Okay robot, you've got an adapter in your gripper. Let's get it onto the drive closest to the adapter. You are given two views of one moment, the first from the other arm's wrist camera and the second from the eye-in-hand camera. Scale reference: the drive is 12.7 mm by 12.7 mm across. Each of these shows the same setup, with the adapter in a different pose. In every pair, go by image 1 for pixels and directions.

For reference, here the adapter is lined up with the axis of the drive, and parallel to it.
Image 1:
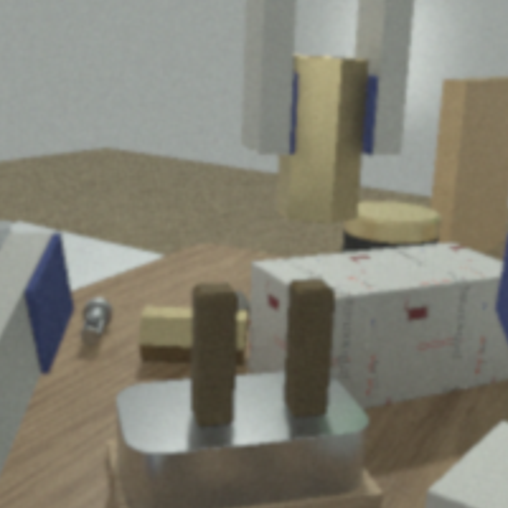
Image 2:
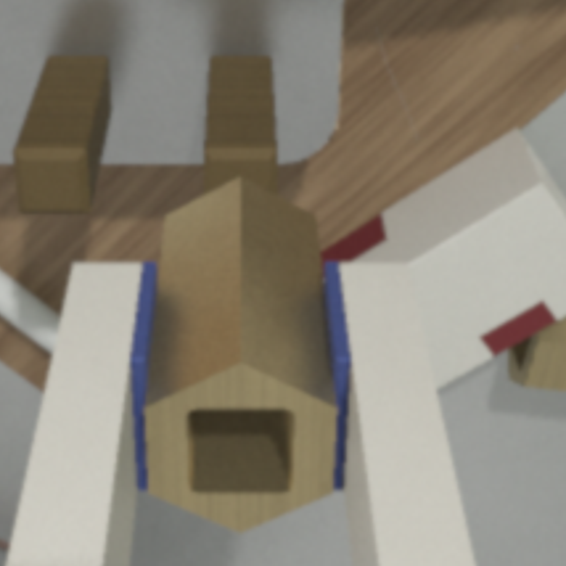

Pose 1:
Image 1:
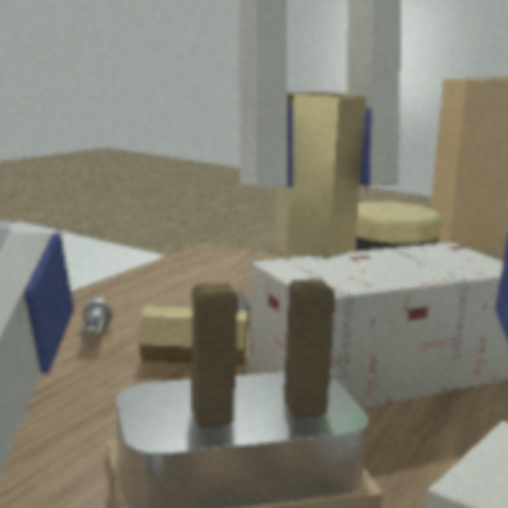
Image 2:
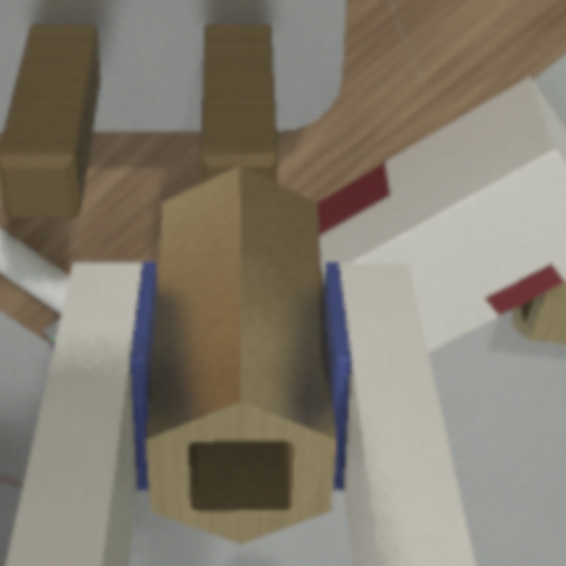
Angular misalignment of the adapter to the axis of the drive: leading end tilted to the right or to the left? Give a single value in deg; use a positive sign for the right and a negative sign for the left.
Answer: 0
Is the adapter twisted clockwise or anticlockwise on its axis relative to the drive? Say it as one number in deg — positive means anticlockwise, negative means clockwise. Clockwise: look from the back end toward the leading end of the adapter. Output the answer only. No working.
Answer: 0

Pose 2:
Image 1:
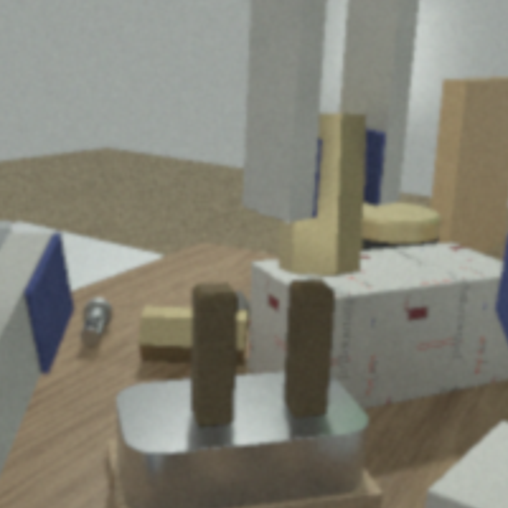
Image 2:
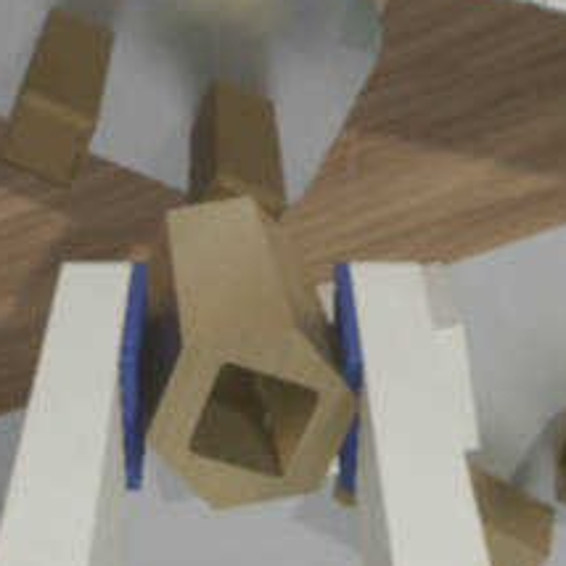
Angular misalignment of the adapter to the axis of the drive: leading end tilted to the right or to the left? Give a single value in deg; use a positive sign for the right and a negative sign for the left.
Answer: 2
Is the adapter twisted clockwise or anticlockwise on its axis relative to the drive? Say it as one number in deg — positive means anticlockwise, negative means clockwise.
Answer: 3

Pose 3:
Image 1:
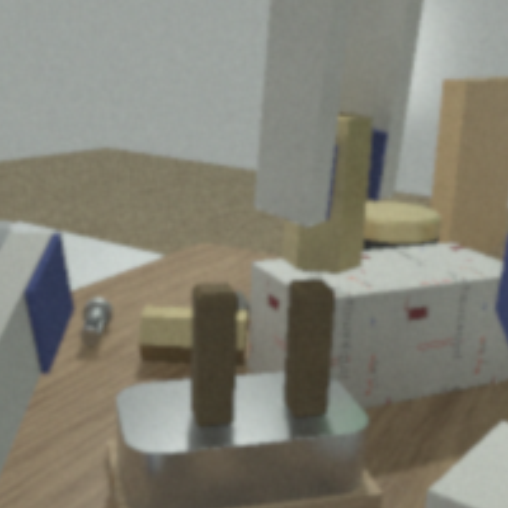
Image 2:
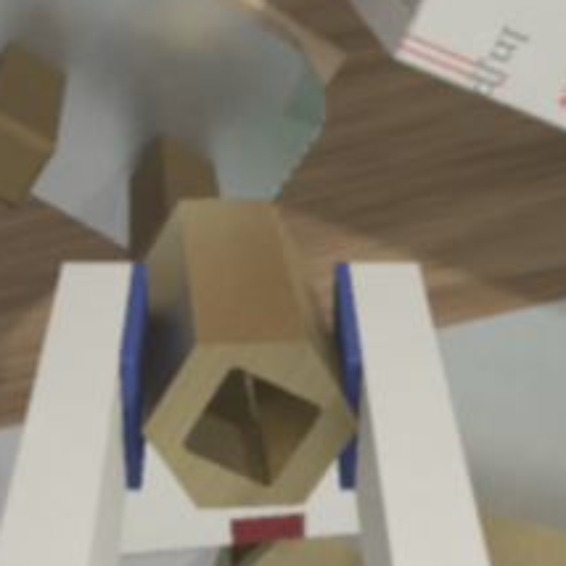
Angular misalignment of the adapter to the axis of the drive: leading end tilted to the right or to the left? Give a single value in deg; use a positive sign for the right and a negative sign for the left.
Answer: 0
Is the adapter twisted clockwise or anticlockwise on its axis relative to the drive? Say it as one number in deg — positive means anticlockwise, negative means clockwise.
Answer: 3

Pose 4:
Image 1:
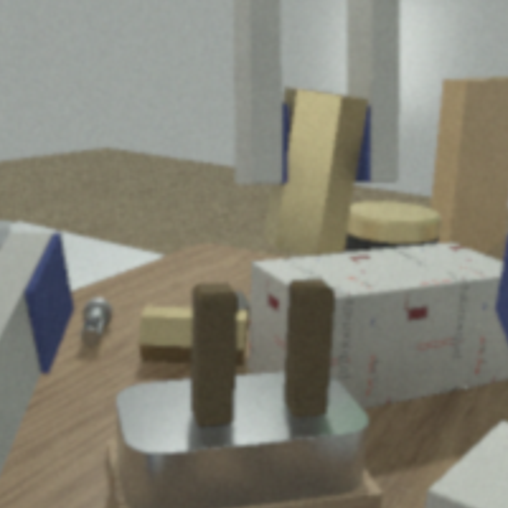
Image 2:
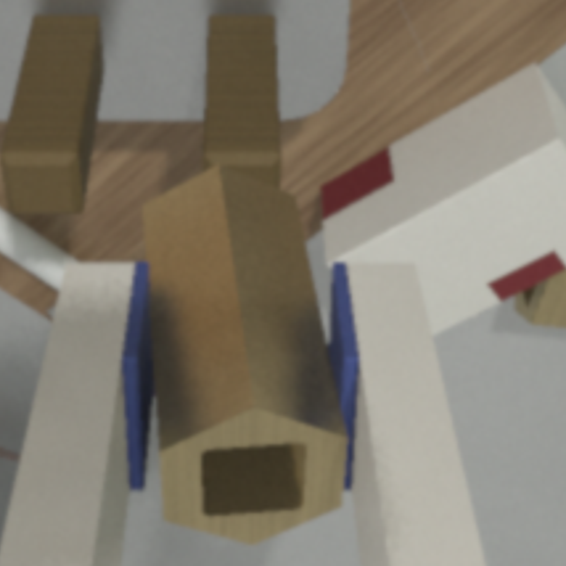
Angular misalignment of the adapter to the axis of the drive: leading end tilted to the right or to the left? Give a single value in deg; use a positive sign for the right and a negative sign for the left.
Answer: -5
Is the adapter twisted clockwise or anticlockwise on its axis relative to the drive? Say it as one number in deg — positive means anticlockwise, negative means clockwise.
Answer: 0

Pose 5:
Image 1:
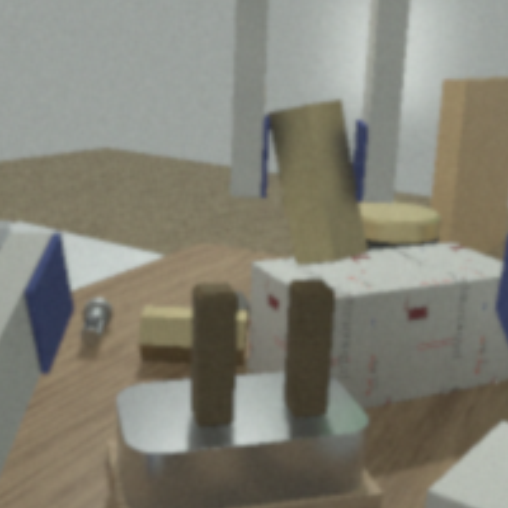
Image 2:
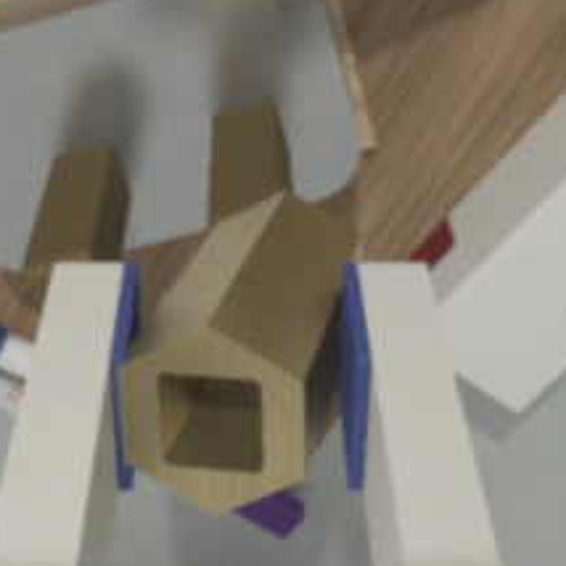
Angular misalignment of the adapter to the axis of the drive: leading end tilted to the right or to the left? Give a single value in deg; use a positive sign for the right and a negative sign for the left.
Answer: 14
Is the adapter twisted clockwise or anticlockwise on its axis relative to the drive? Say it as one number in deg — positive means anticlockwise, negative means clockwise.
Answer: -13
